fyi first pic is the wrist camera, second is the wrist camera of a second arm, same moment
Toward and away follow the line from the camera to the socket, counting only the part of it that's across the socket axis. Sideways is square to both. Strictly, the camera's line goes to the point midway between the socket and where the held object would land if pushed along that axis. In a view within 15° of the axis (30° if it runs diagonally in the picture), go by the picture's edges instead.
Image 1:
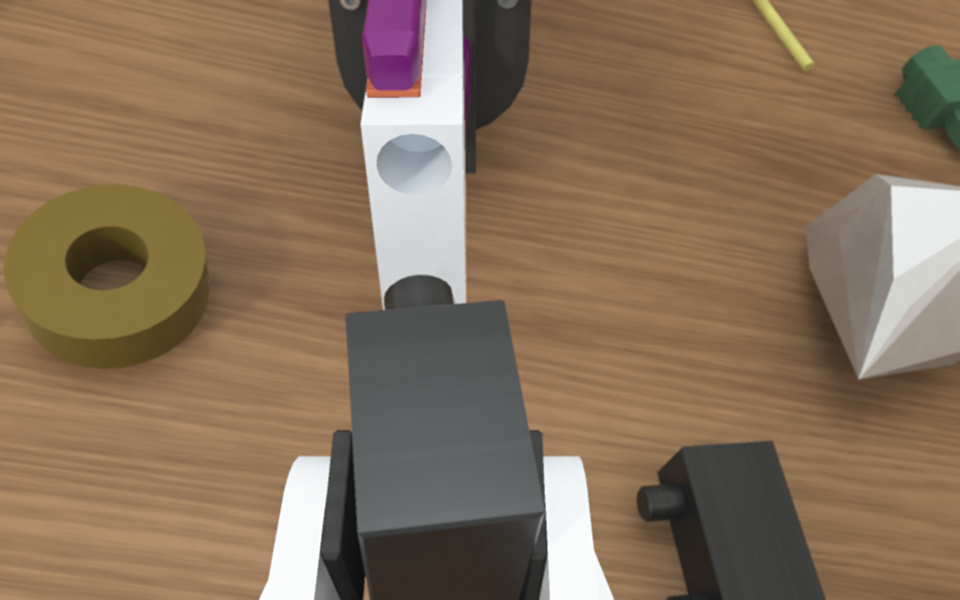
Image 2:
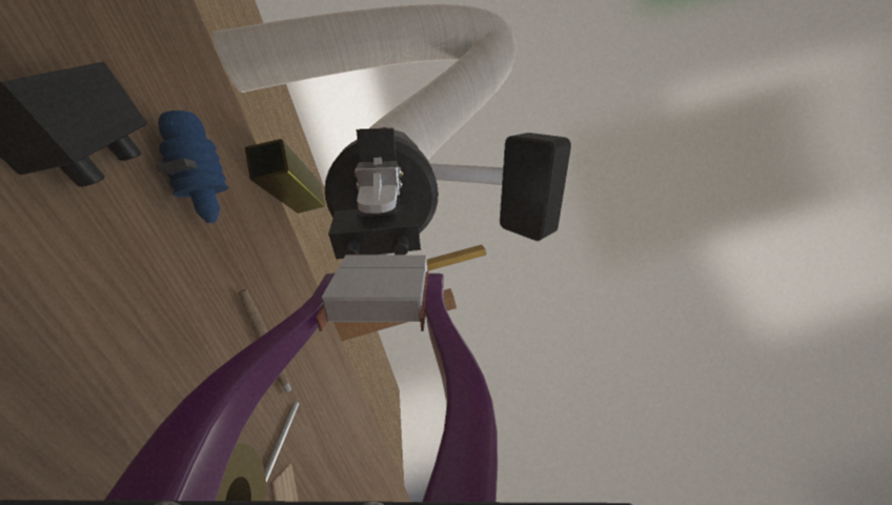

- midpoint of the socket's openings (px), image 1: [419, 240]
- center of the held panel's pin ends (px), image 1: [418, 349]
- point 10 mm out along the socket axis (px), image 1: [416, 294]
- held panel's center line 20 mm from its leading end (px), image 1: [435, 493]
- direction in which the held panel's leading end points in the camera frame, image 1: [-0.14, -0.80, 0.58]
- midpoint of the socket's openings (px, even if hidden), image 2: [387, 266]
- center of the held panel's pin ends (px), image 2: [375, 253]
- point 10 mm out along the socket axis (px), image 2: [390, 255]
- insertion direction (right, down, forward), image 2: [-0.01, 0.47, -0.88]
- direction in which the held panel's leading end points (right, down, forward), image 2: [0.13, 0.57, -0.81]
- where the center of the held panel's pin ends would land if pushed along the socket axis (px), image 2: [370, 266]
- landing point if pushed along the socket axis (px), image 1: [422, 282]
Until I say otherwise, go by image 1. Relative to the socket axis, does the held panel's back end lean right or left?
right
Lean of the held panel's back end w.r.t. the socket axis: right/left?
right
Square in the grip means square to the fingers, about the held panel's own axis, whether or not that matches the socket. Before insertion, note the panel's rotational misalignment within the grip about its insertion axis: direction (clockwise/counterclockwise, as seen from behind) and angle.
Clockwise, 2.8°
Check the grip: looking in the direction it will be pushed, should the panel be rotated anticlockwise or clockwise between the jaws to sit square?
It should be rotated anticlockwise between the jaws.
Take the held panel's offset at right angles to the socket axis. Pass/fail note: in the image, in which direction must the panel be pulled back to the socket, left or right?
Left
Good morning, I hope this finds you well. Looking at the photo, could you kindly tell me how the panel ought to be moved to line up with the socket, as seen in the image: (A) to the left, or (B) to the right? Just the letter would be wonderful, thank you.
A
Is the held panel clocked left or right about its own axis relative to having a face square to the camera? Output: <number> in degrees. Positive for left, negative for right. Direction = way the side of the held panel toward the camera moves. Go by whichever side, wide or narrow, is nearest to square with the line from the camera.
-3.0
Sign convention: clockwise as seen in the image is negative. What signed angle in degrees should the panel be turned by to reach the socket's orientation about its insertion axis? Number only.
2.2
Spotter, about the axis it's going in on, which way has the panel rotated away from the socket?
Clockwise
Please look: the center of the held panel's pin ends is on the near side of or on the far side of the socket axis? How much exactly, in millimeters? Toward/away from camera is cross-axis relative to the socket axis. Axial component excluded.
7.9 mm to the far side
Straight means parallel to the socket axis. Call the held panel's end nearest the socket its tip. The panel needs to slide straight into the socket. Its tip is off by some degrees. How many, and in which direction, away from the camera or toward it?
7.4 degrees, toward the camera.
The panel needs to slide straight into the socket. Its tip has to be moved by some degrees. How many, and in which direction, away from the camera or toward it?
7.4 degrees, away from the camera.
